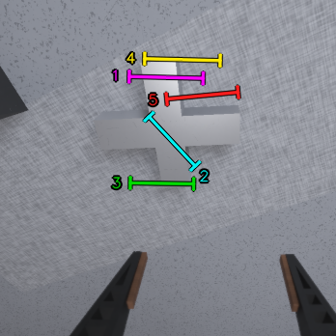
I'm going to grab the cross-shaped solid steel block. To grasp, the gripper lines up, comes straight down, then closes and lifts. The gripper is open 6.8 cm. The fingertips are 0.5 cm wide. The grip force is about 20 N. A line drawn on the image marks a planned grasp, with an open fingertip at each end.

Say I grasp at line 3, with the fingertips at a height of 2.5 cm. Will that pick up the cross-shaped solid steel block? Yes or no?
No
